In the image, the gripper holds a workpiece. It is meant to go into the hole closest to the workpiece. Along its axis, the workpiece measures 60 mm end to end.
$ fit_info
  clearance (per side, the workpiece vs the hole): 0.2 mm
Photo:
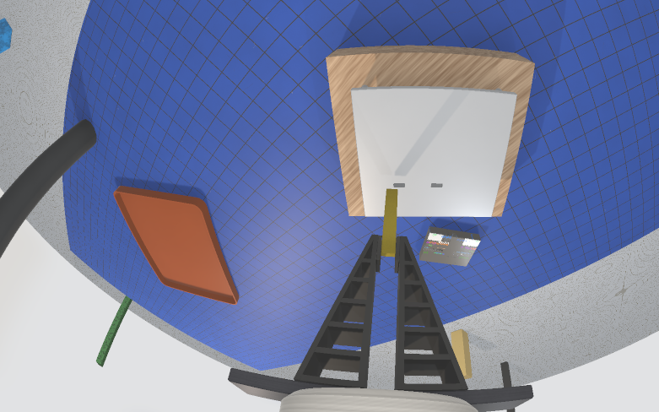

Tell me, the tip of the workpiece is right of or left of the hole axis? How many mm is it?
Left, 5 mm

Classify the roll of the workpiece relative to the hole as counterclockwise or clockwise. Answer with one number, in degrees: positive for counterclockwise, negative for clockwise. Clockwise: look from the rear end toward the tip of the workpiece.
-5

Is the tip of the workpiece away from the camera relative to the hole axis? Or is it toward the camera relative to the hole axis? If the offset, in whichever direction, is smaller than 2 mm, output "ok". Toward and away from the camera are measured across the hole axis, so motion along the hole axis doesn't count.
ok
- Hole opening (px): (399, 185)
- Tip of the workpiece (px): (392, 190)
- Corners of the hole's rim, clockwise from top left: (393, 183), (404, 183), (405, 187), (393, 187)
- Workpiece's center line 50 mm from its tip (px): (388, 242)
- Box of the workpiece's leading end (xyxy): [386, 188, 397, 192]
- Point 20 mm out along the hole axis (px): (398, 202)
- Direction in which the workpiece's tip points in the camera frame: [0.03, -0.70, 0.71]
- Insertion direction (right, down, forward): [0.03, -0.70, 0.71]
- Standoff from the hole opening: 7 mm
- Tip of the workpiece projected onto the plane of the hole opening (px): (392, 184)
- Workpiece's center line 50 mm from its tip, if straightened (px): (388, 242)
